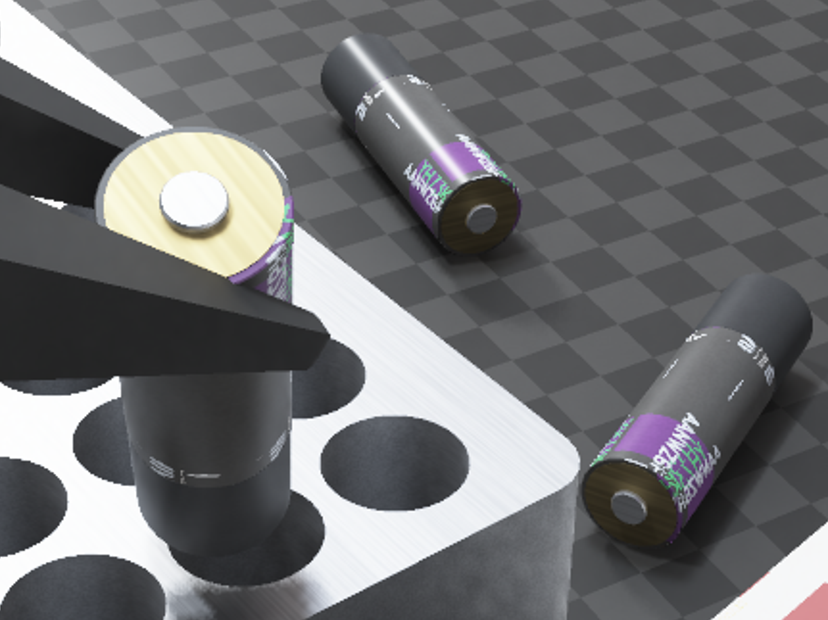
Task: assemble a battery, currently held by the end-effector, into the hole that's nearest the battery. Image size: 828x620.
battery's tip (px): [214, 488]
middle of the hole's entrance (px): [246, 532]
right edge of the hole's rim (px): [325, 527]
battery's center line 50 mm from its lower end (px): [201, 301]
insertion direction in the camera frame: [-0.06, 0.76, 0.65]
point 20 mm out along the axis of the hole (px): [239, 420]
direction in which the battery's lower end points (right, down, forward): [-0.12, 0.43, 0.89]
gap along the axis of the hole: 6.8 mm
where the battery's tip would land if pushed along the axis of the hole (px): [216, 525]
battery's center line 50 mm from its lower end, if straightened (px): [191, 176]

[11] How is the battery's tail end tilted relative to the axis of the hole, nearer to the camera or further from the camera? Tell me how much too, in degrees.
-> nearer, 24°

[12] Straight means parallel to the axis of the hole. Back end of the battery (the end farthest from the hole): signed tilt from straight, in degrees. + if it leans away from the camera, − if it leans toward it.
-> -24°

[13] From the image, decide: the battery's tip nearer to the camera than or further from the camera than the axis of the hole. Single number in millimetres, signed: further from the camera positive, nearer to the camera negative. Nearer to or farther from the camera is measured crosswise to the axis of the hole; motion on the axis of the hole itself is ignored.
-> 2.0

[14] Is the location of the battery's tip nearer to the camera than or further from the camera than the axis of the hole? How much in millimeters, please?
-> further, 2.0 mm
